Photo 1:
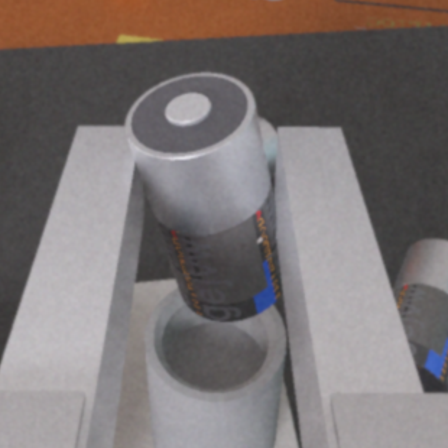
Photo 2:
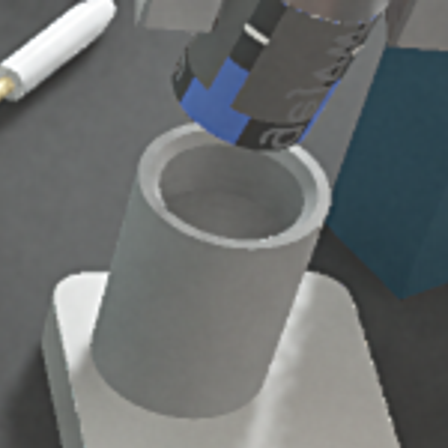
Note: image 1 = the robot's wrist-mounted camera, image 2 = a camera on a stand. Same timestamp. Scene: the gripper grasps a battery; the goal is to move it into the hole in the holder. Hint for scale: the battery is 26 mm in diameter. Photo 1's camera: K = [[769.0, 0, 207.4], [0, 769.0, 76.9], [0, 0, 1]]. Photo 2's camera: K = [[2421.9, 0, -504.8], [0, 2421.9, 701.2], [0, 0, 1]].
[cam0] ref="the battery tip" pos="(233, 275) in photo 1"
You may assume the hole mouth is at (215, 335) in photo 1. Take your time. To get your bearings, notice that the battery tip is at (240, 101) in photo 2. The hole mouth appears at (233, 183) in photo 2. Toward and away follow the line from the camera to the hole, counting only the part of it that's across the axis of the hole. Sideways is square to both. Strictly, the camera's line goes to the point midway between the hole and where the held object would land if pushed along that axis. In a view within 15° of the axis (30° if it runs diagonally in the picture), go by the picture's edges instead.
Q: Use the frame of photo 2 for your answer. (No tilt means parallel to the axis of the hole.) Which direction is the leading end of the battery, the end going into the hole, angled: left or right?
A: left
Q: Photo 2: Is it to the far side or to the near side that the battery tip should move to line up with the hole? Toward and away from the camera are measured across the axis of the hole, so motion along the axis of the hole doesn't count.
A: far side
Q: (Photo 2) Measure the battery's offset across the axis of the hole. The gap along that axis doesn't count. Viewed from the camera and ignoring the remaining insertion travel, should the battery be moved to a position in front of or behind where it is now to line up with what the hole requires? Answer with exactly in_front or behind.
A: behind
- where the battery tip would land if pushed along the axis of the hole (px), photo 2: (212, 189)
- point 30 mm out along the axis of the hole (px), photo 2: (276, 51)
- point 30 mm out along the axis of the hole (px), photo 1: (216, 255)
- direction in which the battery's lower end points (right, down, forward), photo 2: [-0.20, 0.56, 0.81]
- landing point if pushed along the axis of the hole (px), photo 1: (231, 328)
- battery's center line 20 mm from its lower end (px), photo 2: (292, 12)
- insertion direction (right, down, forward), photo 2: [0.00, 0.60, 0.80]
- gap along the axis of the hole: 20.4 mm
